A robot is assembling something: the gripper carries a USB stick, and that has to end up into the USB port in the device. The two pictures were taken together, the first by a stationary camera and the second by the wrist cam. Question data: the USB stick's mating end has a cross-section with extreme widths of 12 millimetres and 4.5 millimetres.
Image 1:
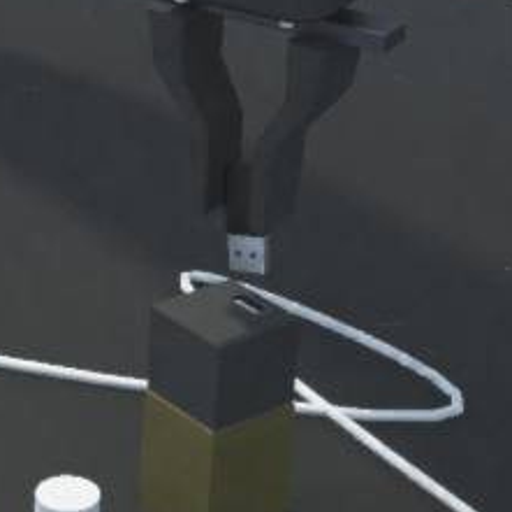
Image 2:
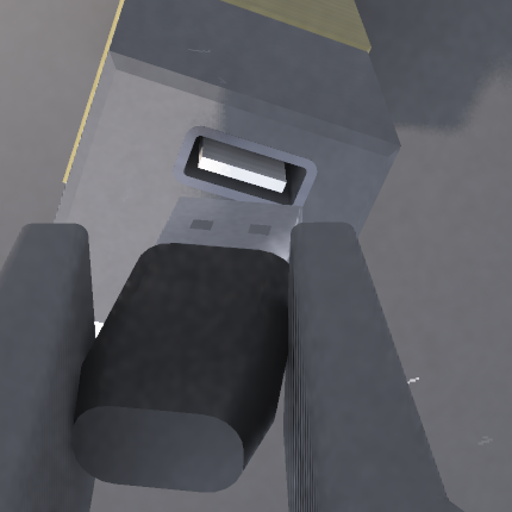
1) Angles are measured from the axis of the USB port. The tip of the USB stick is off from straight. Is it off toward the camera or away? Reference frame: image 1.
toward
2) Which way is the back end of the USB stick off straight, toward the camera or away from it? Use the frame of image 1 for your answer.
Away from the camera, by 7.8°.
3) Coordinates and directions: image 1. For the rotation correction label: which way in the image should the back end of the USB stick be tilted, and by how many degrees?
Right, 7.3°
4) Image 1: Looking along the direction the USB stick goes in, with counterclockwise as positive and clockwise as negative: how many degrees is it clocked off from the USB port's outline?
19.0°
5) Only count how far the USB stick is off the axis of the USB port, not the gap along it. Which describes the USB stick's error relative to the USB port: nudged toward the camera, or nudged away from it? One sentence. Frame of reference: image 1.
It's nudged away from the camera.
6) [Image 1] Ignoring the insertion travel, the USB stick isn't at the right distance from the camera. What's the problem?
It's too far from the camera.
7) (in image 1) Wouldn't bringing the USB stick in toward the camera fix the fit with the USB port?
Yes
